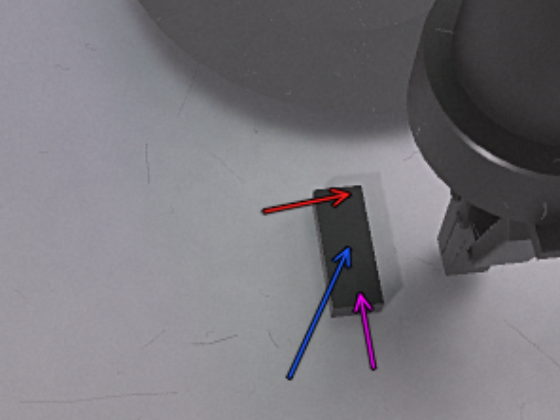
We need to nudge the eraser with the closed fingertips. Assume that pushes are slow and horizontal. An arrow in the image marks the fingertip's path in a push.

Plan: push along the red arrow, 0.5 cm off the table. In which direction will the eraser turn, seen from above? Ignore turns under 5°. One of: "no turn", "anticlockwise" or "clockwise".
clockwise

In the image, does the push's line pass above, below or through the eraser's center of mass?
Above it

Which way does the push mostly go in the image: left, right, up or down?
right

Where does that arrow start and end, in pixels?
From [264, 211] to [347, 194]
